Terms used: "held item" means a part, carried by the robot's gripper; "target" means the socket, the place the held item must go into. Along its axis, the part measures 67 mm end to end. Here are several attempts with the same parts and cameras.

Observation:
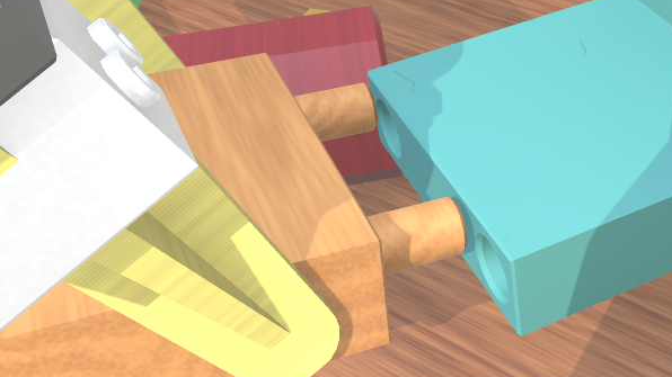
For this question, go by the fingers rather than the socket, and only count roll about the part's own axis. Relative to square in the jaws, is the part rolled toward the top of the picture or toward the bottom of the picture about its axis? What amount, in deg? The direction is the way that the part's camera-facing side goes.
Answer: down, 0.2 degrees
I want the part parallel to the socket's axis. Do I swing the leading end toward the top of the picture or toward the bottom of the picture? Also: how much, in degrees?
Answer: up, 6.1 degrees
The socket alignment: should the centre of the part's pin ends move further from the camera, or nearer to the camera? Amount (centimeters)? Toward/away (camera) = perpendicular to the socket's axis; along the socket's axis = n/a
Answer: nearer, 0.36 cm
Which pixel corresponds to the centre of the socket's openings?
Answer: (435, 192)
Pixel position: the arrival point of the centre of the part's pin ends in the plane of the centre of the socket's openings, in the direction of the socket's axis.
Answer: (416, 157)

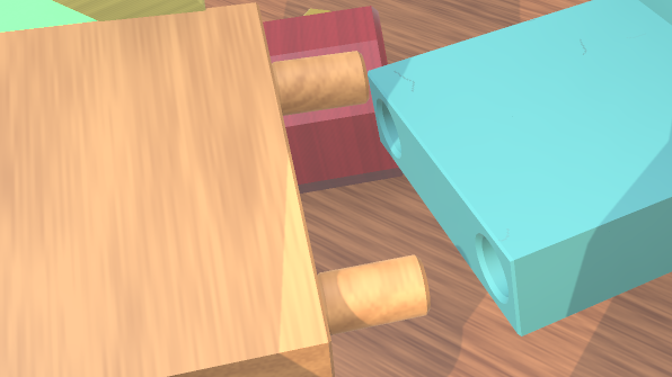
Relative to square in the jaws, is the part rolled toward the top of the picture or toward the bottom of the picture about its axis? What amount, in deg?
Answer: up, 17.9 degrees
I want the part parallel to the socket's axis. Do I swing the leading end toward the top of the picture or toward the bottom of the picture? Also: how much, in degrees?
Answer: up, 10.0 degrees
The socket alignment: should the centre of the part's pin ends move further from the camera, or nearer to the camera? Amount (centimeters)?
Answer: further, 0.56 cm
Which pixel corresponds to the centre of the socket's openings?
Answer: (435, 192)
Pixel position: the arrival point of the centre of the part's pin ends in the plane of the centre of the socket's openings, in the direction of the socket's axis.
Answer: (432, 158)

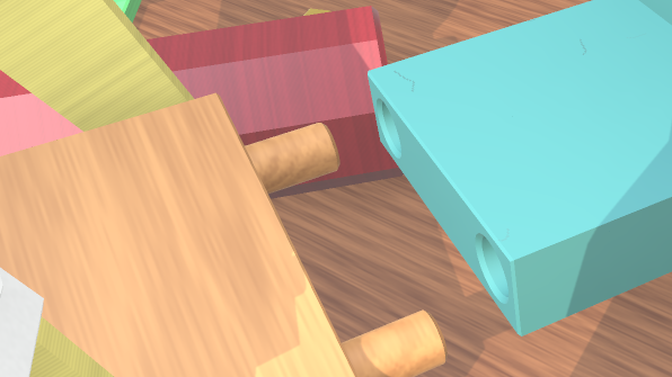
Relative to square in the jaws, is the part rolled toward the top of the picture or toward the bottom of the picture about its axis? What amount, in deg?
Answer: down, 14.3 degrees
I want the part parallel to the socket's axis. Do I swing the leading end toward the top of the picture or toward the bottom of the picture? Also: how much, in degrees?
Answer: up, 0.2 degrees
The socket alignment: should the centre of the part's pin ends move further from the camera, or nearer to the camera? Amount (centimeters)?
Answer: nearer, 0.32 cm
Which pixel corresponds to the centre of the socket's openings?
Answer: (435, 192)
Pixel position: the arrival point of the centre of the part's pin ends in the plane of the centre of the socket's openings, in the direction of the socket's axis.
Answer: (438, 212)

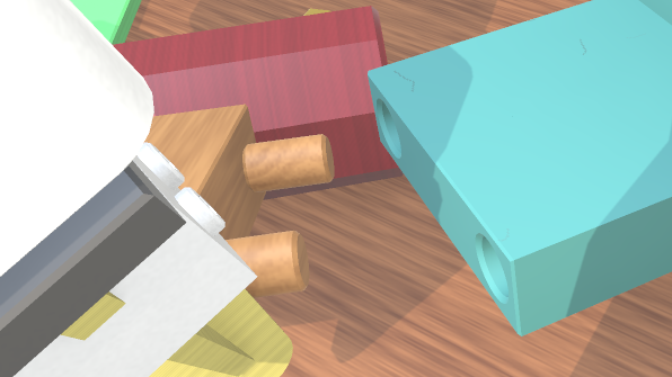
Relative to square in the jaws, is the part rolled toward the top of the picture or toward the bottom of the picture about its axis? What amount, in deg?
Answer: up, 28.8 degrees
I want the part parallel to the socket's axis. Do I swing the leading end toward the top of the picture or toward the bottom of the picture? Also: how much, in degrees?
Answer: up, 12.0 degrees
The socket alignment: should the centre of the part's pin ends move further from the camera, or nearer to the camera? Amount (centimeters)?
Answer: nearer, 0.59 cm
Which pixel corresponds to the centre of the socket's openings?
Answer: (435, 192)
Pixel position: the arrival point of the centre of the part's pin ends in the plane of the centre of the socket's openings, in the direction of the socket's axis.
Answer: (417, 167)

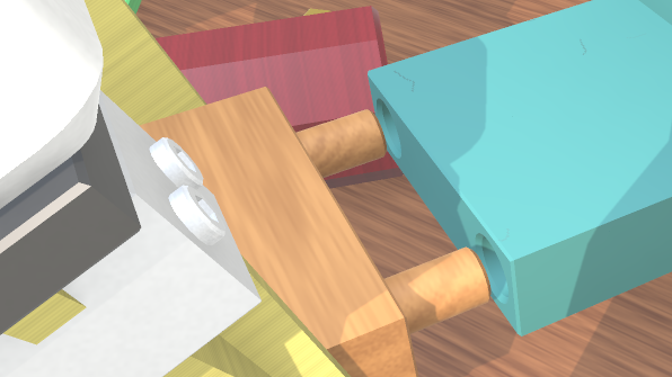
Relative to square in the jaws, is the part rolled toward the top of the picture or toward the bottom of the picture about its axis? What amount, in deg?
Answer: 0.0 degrees
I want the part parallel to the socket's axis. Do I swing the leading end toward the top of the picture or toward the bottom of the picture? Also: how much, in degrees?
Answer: 0.0 degrees
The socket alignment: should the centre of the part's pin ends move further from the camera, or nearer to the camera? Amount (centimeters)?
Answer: 0.00 cm
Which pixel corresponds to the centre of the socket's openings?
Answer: (435, 192)
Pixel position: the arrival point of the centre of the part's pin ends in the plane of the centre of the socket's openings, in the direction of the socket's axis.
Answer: (435, 192)

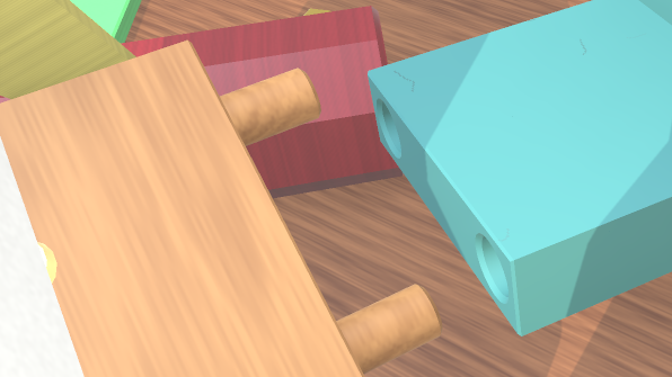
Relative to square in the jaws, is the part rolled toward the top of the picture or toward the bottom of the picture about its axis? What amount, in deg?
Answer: 0.0 degrees
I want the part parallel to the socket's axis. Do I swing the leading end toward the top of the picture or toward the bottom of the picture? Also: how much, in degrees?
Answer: down, 3.3 degrees
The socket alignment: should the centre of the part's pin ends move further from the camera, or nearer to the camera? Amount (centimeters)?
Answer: further, 0.06 cm
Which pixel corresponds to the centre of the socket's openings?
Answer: (435, 192)
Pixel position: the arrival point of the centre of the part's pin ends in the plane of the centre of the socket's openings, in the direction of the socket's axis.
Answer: (429, 174)

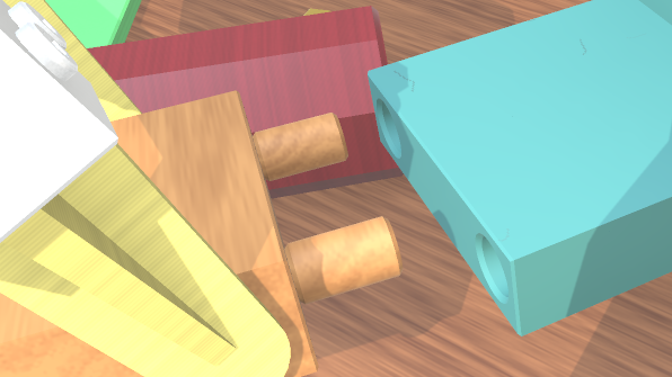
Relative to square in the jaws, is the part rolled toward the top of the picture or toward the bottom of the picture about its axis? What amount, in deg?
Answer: down, 0.1 degrees
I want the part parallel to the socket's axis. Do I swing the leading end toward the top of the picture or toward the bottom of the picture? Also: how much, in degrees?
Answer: up, 4.0 degrees
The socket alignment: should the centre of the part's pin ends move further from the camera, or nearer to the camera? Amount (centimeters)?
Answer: nearer, 0.03 cm
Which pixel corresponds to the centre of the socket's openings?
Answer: (435, 192)
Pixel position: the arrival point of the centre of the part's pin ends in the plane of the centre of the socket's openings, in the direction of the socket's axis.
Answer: (424, 163)

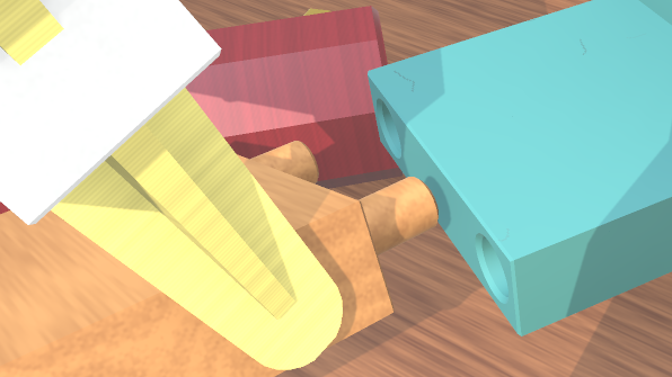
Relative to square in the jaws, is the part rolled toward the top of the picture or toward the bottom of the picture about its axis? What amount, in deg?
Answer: 0.0 degrees
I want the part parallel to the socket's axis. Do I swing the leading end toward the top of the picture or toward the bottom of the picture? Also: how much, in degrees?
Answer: down, 4.7 degrees
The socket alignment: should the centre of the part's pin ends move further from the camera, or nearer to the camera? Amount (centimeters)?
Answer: nearer, 1.25 cm
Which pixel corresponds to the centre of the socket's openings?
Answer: (435, 192)
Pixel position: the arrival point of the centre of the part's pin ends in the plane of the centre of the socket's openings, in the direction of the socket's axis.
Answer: (405, 163)
